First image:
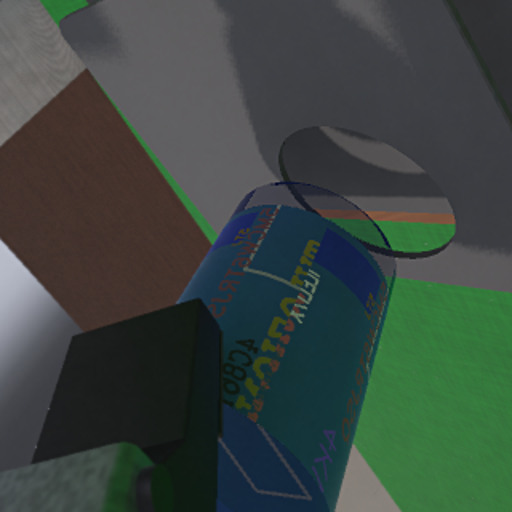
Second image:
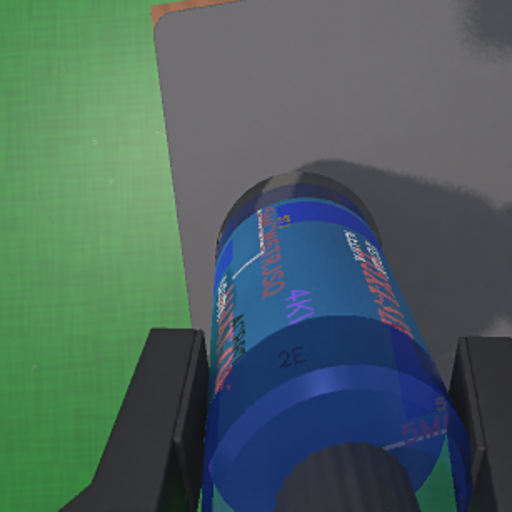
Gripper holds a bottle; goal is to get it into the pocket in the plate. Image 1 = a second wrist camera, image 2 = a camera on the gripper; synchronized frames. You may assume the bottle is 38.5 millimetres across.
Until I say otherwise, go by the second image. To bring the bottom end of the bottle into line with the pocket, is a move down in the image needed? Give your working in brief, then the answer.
Leading end at (296, 257), pocket at (299, 257)
Gap along the axis ≈ 16.7 mm
Pushed straight in, it lands at (300, 239)
Its miss has a component of 18.0 px up in the image
Scale that way ≈ 3.89 px/mm
Offset = 18.0 / 3.89 = 4.6 mm
Final answer: Yes
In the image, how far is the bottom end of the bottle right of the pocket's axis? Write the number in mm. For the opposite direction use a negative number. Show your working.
Leading end at (296, 257), pocket at (299, 257)
Gap along the axis ≈ 16.7 mm
Pushed straight in, it lands at (300, 239)
Its miss has a component of 1.4 px right
Scale that way ≈ 3.75 px/mm
Offset = 1.4 / 3.75 = 0.4 mm
Final answer: 0.4
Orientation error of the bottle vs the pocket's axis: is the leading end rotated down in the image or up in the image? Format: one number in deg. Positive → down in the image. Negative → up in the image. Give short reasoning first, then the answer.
Leading end at (296, 257)
50 mm back along its center line: (326, 414)
If it were straight, that would be at (277, 345)
The difference has a component of 74.7 px down in the image
At about 6.58 px/mm, that's 74.7 / 6.58 = 11.4 mm
Its rear end leans asin(11.4 / 50) = 13° that way, so its leading end points up in the image
Final answer: -13
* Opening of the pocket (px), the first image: (360, 195)
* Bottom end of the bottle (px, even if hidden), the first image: (312, 244)
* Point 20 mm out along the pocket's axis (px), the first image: (323, 260)
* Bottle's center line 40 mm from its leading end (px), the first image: (245, 396)
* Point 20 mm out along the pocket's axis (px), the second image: (294, 281)
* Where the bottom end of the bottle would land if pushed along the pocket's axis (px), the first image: (342, 192)
